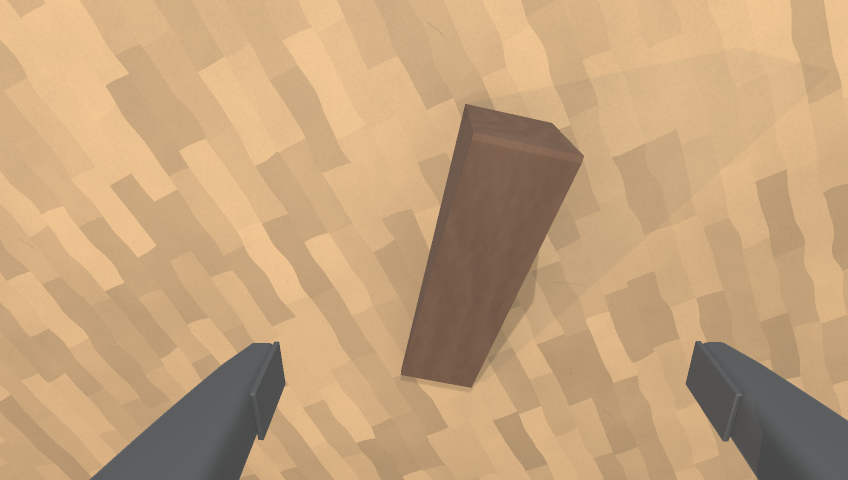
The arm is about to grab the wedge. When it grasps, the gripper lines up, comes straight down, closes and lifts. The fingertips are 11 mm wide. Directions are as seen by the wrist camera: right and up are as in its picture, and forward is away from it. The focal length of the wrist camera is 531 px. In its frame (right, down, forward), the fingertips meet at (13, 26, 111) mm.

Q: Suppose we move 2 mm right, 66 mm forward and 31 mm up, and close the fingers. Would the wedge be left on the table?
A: No

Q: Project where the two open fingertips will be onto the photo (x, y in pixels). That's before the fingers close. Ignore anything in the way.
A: (340, 225) and (596, 224)

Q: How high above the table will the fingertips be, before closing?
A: 10 mm

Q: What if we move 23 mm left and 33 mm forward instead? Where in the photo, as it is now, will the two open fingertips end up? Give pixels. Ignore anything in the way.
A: (231, 334) and (543, 334)
